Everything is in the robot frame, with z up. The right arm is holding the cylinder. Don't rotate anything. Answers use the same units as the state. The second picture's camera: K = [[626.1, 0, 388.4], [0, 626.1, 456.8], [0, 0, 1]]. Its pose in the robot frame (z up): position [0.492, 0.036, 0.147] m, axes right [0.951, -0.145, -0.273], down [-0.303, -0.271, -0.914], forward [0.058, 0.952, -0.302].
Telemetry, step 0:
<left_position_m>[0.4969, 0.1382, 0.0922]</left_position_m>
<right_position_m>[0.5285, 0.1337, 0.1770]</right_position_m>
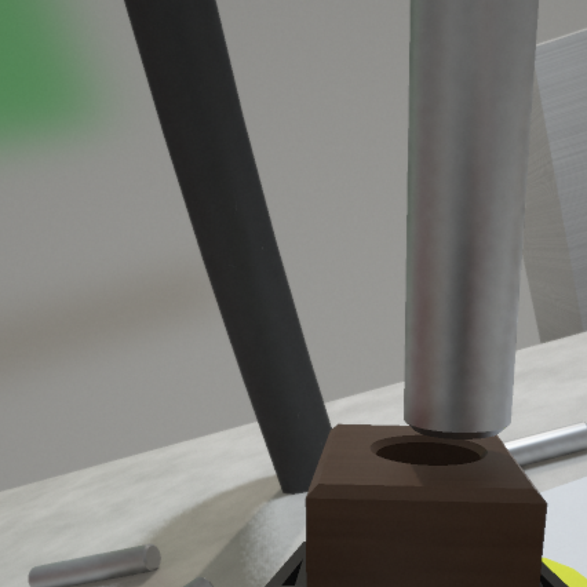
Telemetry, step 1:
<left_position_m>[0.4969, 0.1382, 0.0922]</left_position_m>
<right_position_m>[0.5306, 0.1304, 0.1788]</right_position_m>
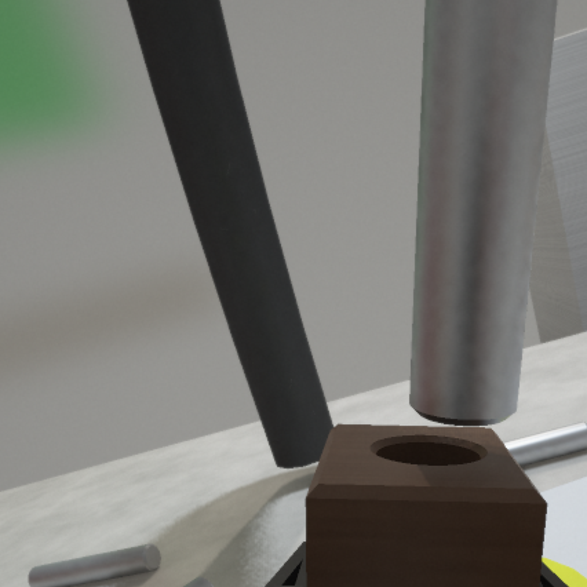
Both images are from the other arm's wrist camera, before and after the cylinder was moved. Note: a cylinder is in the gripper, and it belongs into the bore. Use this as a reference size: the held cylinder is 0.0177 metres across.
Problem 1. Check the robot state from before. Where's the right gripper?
[0.5306, 0.1304, 0.1788]
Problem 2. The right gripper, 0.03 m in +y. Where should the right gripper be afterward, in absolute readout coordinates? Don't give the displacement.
[0.5306, 0.1604, 0.1788]
